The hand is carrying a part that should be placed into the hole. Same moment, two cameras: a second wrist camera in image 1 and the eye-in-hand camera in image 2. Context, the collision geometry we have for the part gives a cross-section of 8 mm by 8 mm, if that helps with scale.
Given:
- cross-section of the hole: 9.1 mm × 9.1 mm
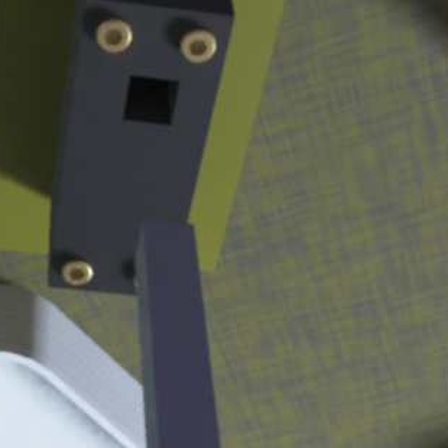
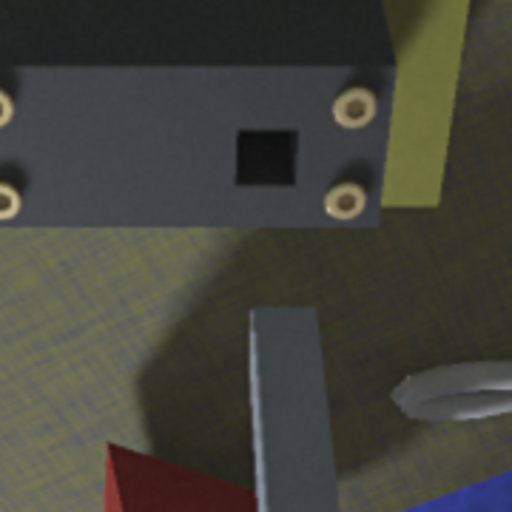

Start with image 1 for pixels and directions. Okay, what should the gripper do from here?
It's lined up and straight, so push it straight in.
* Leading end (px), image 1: [164, 242]
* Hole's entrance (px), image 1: [150, 100]
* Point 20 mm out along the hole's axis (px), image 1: [155, 161]
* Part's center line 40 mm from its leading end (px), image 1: [180, 423]
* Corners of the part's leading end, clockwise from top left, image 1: [143, 218], [193, 223], [184, 265], [134, 260]
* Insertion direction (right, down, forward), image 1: [0.00, -0.72, 0.69]
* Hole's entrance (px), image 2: [266, 158]
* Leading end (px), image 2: [282, 333]
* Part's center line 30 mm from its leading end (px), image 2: [296, 494]
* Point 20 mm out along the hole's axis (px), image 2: [273, 232]
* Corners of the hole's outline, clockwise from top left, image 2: [236, 130], [299, 130], [295, 186], [234, 186]
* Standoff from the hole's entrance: 42.7 mm
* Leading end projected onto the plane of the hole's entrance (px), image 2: [266, 161]
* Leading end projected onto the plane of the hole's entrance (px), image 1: [153, 101]
